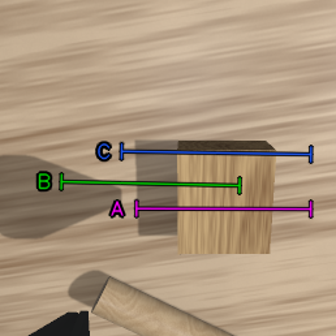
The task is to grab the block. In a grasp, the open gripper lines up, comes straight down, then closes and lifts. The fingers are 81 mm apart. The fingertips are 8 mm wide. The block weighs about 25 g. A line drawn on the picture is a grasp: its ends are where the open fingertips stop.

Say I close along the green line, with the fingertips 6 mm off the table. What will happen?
A finger hits the block on the way in.
